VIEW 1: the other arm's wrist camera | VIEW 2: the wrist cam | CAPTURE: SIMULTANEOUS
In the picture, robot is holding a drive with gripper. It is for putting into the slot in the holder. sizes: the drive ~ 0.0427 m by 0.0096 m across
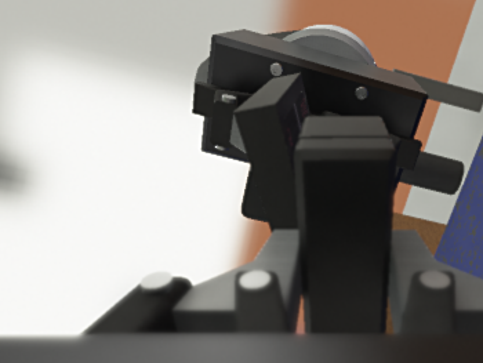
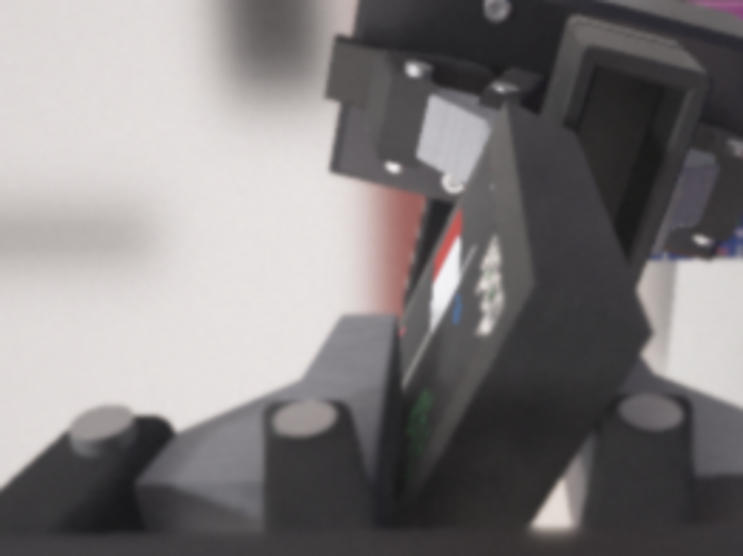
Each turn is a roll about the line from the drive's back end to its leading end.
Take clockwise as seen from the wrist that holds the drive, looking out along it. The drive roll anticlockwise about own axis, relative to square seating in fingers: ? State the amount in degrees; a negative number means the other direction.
-26

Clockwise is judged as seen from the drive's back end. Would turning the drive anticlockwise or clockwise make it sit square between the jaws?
anticlockwise

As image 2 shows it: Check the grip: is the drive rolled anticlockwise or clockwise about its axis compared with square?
clockwise
